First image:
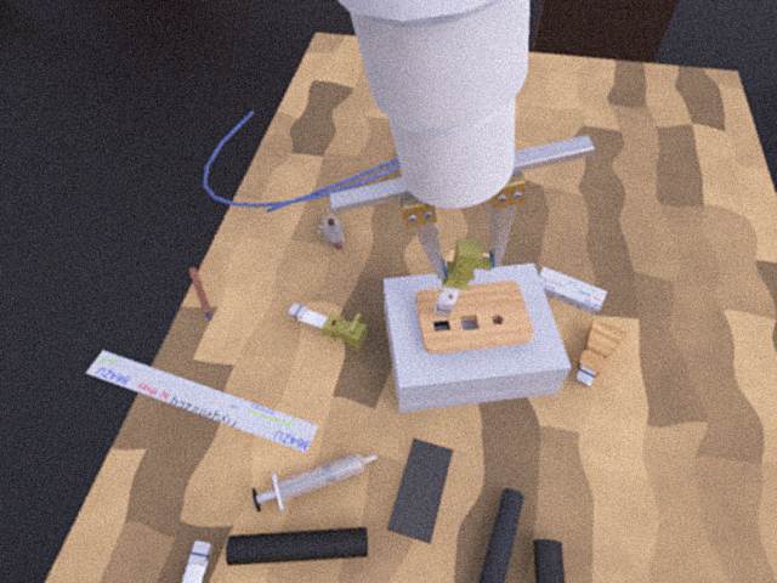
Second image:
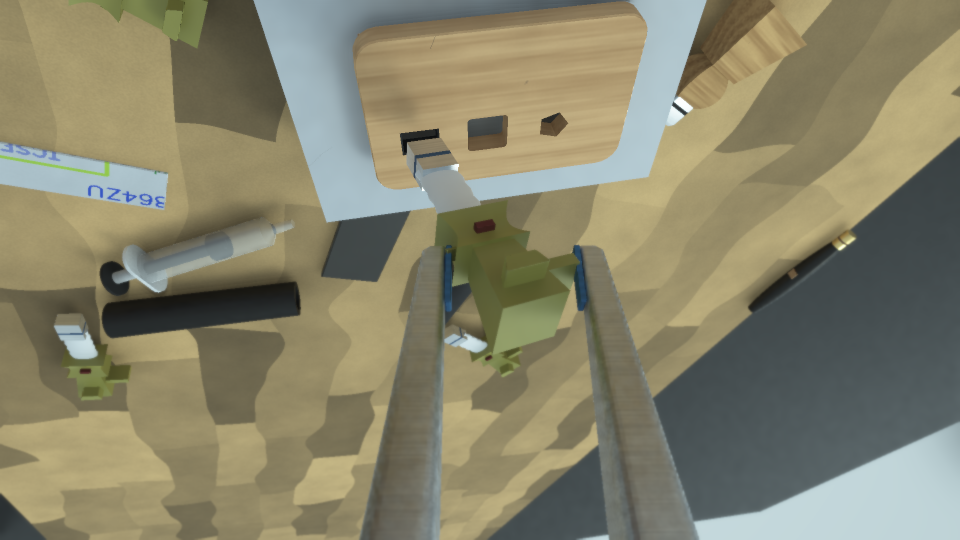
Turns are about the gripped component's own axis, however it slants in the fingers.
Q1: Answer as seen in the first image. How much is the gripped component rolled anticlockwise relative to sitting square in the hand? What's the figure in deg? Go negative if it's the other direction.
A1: -7.4
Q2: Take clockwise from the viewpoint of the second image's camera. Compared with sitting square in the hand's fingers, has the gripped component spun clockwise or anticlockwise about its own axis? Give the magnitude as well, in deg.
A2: 7.4° clockwise
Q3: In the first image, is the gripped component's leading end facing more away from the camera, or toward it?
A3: Away
